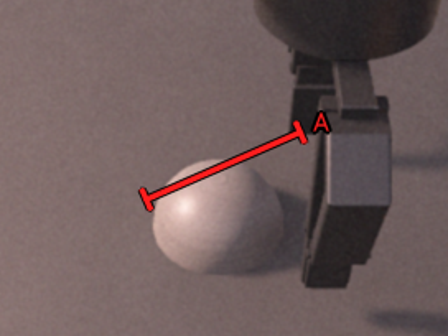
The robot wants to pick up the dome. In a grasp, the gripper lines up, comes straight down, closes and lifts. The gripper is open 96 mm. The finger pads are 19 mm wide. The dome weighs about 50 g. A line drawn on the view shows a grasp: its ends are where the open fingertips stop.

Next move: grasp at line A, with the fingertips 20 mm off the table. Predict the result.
It slips out of the fingers as they lift.
